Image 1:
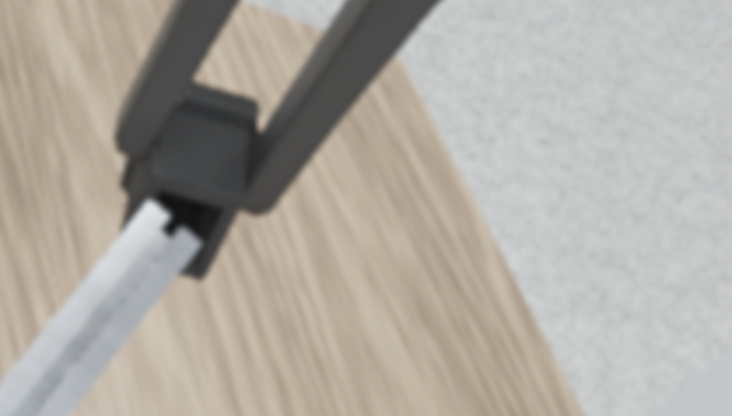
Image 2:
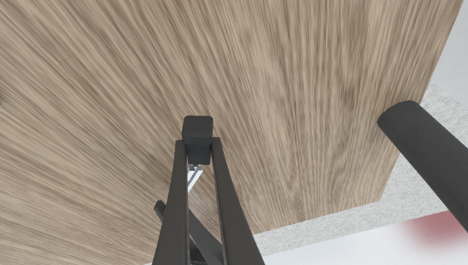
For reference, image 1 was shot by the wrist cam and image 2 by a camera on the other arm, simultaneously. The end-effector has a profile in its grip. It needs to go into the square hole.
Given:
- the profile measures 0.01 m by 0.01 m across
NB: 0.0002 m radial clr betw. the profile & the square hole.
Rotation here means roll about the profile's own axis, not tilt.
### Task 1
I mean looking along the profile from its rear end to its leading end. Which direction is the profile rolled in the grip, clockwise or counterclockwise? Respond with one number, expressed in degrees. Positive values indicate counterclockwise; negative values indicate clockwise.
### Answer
-20.2

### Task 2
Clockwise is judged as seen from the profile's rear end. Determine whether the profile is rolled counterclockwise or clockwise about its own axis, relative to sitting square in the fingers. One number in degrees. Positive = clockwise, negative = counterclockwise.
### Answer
20.2

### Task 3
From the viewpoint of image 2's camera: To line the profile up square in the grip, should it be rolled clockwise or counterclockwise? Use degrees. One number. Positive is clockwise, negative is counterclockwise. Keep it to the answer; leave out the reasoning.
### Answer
20.2
